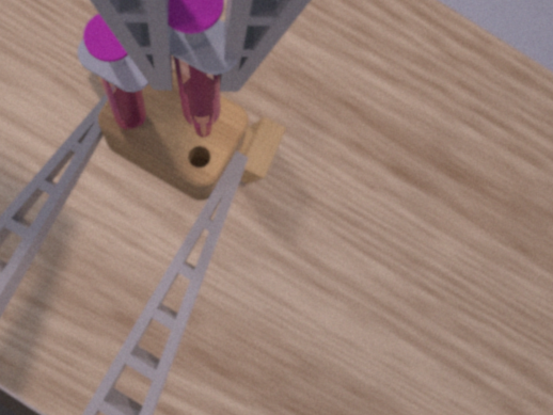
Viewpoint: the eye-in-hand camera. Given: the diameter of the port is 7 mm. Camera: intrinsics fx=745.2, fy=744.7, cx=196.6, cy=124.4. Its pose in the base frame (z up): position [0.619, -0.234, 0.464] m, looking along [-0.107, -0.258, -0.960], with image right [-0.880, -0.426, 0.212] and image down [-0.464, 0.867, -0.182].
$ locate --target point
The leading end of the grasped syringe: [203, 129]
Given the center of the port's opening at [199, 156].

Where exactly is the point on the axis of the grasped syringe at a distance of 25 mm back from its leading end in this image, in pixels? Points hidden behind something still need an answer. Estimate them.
[200, 99]

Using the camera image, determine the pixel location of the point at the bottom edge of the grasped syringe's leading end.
[203, 137]

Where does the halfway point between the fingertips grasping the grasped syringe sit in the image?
[196, 81]

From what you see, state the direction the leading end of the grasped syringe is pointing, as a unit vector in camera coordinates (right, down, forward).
[0.04, 0.30, 0.95]

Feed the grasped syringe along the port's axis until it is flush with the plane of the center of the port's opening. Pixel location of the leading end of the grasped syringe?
[202, 146]

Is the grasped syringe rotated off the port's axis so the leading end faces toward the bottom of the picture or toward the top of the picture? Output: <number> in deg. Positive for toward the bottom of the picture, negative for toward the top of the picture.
1

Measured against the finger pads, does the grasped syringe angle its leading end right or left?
right

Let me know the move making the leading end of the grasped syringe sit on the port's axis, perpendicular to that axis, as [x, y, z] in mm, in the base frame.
[-0.5, 3.3, 0.1]

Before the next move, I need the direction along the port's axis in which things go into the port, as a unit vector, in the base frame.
[-0.22, 0.00, -0.97]

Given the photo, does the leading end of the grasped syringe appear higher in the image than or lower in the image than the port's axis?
higher

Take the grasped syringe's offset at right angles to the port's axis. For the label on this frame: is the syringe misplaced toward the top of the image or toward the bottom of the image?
Top
